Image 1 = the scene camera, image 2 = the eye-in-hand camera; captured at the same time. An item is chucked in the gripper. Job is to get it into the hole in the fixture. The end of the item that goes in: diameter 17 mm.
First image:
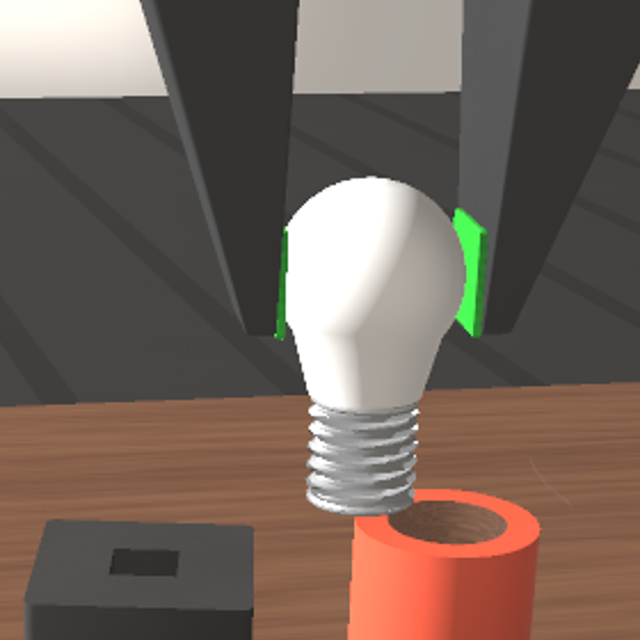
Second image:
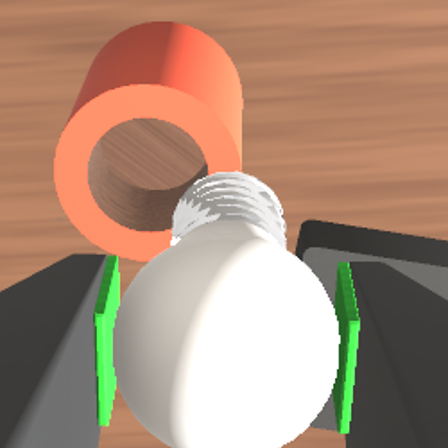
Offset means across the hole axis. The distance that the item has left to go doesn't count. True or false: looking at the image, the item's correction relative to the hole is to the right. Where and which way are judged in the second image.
False

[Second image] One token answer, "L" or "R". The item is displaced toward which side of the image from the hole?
R

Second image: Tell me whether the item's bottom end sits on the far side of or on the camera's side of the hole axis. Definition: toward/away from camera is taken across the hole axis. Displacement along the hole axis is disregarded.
far side

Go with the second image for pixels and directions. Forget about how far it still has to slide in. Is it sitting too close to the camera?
No

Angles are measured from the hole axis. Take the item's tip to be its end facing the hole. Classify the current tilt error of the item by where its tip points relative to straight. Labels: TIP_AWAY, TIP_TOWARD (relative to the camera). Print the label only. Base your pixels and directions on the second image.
TIP_TOWARD

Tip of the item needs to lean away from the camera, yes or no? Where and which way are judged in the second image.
Yes
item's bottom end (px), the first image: [359, 500]
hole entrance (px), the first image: [447, 521]
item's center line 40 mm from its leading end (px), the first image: [371, 241]
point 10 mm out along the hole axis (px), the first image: [451, 459]
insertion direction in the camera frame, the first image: [-0.04, 0.94, 0.34]
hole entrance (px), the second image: [147, 176]
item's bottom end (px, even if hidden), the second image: [229, 220]
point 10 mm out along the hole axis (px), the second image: [142, 202]
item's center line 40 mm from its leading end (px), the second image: [224, 368]
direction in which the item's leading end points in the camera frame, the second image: [0.04, -0.53, 0.84]
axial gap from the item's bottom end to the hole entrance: 1 mm
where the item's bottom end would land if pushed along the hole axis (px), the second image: [229, 217]
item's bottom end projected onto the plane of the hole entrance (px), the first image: [359, 508]
